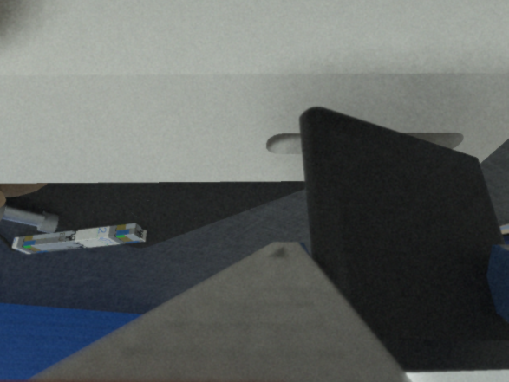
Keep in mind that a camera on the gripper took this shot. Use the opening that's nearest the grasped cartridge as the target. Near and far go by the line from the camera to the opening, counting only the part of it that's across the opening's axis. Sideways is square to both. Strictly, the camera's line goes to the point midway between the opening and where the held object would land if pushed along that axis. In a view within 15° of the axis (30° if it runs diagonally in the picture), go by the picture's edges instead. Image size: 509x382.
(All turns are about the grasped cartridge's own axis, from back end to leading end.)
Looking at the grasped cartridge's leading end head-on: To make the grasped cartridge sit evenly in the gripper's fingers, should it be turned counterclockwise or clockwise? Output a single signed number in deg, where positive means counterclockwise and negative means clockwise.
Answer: -25.4
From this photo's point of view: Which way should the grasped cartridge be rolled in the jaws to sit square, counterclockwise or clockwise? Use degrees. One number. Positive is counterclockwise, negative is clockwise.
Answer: 25.4
